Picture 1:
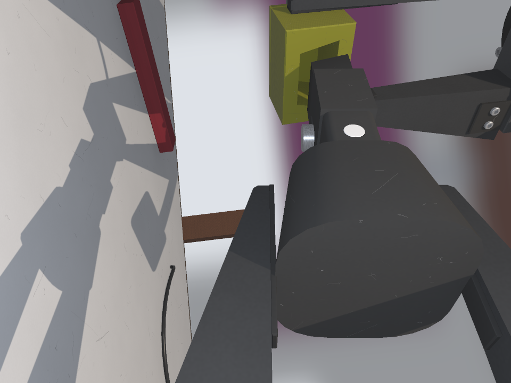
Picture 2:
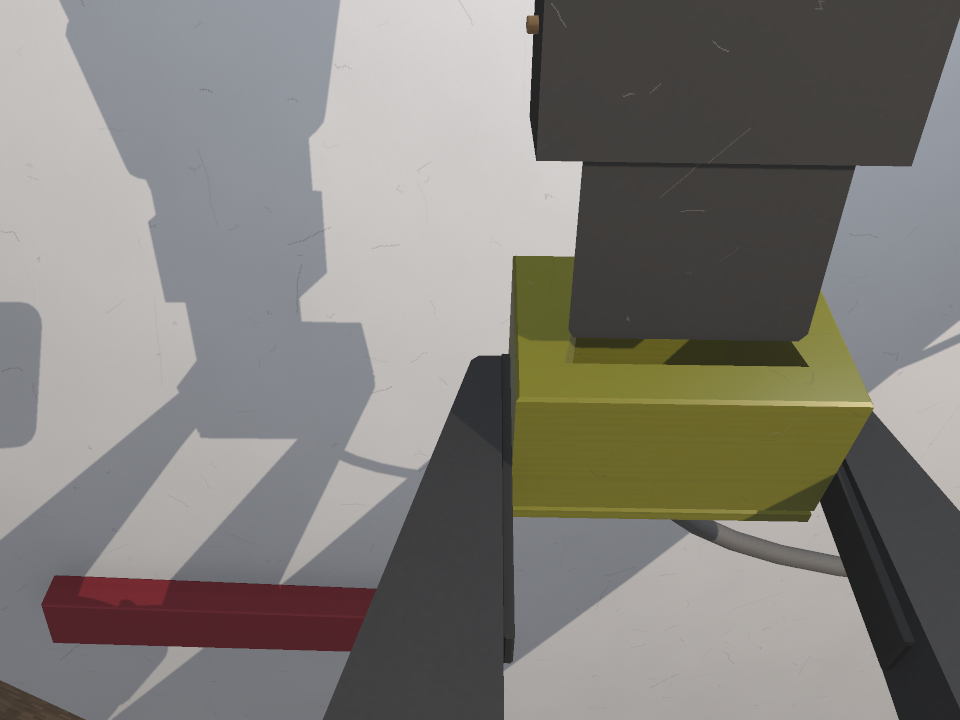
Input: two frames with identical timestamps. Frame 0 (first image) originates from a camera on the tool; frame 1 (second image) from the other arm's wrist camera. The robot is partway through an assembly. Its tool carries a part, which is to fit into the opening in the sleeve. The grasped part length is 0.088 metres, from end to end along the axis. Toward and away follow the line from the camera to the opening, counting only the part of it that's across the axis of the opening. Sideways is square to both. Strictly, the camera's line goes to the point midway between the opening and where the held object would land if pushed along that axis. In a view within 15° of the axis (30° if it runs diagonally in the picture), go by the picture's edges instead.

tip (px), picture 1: [325, 85]
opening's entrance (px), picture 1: [316, 78]
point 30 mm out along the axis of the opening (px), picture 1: [346, 123]
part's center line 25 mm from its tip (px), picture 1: [333, 124]
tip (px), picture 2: [674, 312]
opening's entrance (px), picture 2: [676, 321]
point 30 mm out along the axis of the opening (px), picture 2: [738, 84]
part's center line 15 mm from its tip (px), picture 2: [695, 186]
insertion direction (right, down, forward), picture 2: [0.00, 0.70, 0.72]
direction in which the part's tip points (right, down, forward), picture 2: [-0.01, 0.84, 0.54]
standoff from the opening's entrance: 3.7 mm
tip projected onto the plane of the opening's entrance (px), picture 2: [668, 335]
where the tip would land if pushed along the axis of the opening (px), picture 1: [322, 80]
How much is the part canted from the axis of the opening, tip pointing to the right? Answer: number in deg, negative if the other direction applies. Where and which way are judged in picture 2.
4
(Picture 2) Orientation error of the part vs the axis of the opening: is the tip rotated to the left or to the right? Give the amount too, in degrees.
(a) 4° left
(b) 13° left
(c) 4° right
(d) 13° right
c
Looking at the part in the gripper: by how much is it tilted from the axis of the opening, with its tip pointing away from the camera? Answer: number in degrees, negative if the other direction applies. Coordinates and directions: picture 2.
-13
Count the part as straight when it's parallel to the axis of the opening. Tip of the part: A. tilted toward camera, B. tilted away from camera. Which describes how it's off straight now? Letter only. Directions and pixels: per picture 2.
A
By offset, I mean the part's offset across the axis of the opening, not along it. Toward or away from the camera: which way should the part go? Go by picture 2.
Away from the camera
